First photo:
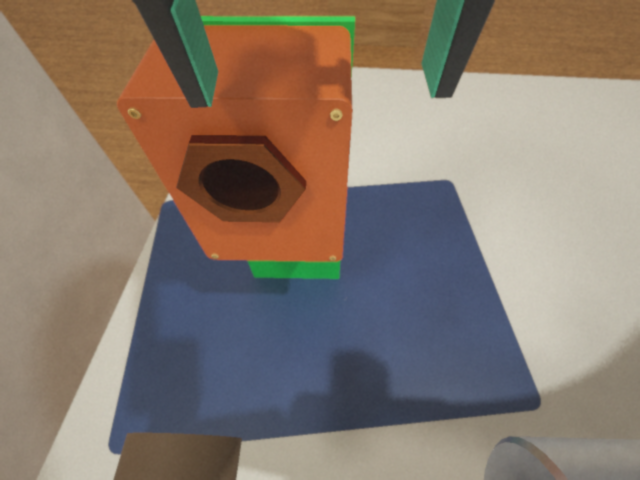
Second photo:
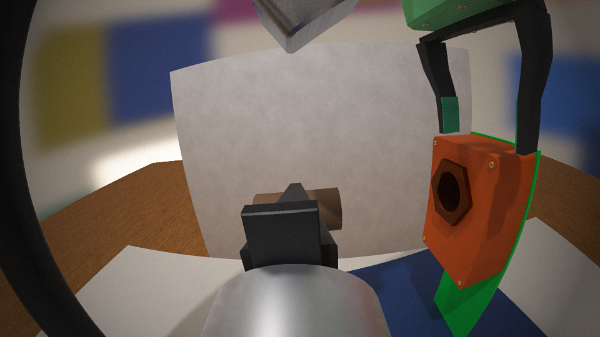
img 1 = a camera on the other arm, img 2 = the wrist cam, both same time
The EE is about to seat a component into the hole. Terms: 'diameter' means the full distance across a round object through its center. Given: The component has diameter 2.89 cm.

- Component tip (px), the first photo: (187, 436)
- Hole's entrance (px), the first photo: (240, 189)
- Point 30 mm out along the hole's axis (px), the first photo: (227, 252)
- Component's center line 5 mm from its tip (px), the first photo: (182, 458)
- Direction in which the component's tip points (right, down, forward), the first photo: [0.03, -0.84, 0.55]
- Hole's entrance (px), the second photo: (447, 192)
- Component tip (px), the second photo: (338, 208)
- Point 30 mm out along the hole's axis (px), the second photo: (415, 198)
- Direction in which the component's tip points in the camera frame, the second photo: [1.00, -0.09, -0.03]
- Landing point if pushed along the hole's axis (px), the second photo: (447, 192)
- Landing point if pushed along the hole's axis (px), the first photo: (240, 189)
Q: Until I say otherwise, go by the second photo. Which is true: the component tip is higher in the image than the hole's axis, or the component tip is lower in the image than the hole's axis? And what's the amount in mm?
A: Lower, 0.1 mm
